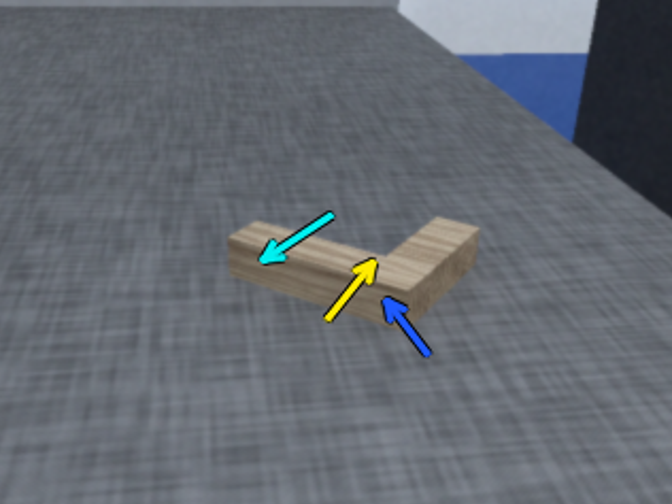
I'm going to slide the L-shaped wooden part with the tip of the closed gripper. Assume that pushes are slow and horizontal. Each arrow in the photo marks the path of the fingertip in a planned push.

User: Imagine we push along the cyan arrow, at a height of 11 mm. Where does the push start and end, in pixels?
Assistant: From (330, 215) to (263, 259)

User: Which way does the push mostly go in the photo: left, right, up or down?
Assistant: left

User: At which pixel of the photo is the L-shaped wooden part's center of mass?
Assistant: (366, 268)

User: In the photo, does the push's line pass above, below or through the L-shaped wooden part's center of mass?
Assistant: Above it

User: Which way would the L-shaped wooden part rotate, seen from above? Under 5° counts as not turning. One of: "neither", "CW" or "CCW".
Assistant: CCW
